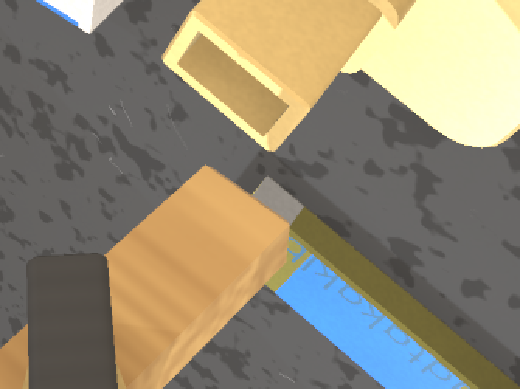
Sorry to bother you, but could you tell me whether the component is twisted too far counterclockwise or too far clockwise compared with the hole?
Counterclockwise

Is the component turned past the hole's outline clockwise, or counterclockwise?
counterclockwise

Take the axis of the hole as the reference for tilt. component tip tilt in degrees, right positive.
8

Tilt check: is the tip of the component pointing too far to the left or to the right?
right

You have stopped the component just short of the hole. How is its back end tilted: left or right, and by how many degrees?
Left, 8°

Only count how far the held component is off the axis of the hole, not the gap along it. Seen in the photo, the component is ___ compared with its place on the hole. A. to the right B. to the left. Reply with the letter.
A

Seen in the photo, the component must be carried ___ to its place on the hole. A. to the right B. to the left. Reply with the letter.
B

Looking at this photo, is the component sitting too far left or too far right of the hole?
It's sitting too far right.
